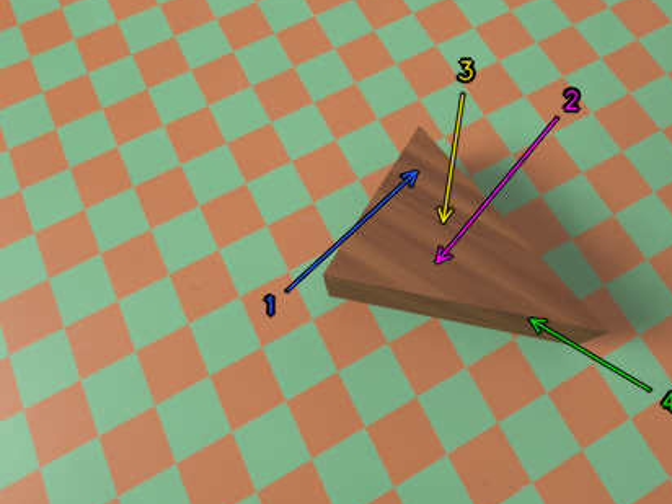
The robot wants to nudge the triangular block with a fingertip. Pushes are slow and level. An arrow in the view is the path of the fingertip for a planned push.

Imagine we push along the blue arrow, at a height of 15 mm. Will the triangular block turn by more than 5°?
Yes.
